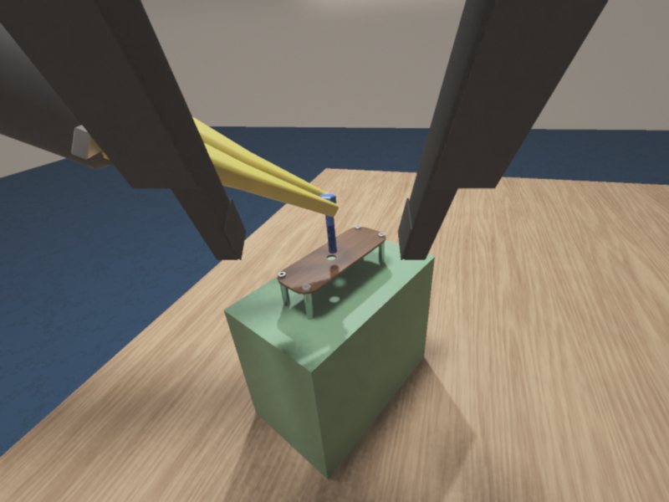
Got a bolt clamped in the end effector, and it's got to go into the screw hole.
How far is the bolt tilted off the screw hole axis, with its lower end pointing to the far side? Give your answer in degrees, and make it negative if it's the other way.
-7.2
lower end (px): x=333, y=252
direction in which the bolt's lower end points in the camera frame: [0.08, 0.91, 0.41]
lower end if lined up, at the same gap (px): x=330, y=247
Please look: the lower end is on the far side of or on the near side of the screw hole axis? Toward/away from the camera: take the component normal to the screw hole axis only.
near side
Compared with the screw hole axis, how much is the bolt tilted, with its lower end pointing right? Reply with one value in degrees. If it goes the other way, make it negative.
0.9
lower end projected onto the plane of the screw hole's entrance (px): x=333, y=262
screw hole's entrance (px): x=331, y=257
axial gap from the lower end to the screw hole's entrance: 8.2 mm
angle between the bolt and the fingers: 59.5°
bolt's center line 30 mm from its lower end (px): x=328, y=209
